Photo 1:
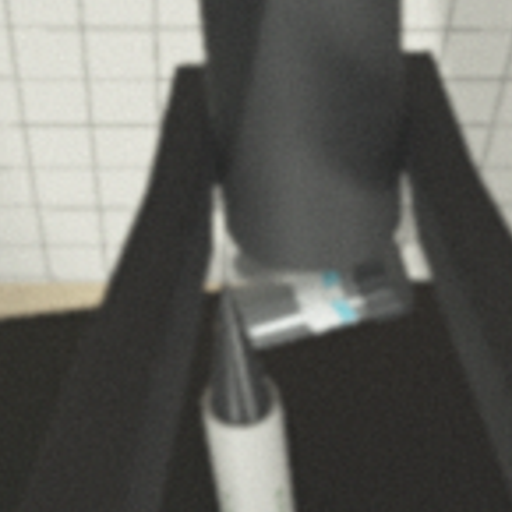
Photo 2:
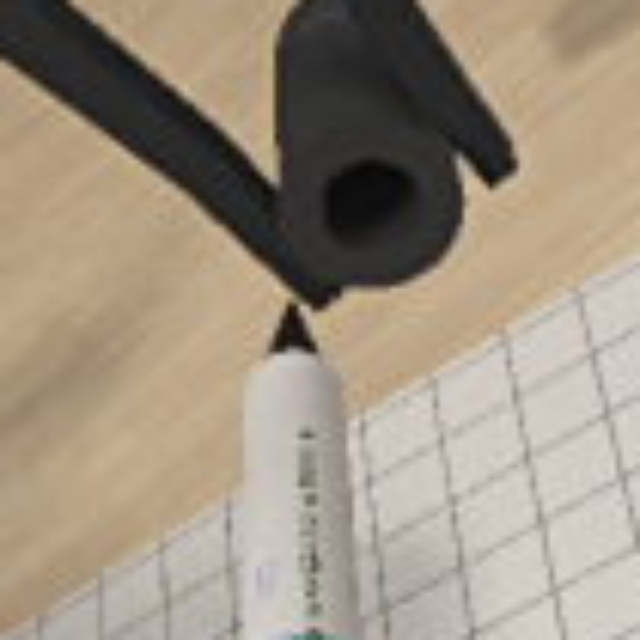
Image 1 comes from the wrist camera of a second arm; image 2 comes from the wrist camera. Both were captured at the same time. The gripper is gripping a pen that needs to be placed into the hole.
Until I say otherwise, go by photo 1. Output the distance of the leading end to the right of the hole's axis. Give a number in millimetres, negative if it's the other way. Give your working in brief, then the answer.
Leading end at (224, 285), hole at (313, 210)
Gap along the axis ≈ 11.4 mm
Pushed straight in, it lands at (215, 217)
Its miss has a component of 97.9 px left
Scale that way ≈ 8.45 px/mm
Offset = 97.9 / 8.45 = 11.6 mm
=> -11.6
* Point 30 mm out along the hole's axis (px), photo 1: (324, 375)
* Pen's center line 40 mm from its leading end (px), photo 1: (252, 476)
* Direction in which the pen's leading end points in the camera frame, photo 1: [0.01, -0.82, -0.57]
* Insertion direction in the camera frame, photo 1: [0.01, -0.82, -0.57]
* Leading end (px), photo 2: (291, 303)
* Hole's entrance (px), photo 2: (370, 206)
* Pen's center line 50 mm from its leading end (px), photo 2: (299, 534)
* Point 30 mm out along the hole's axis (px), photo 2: (383, 318)
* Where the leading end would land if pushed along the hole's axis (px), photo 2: (290, 261)
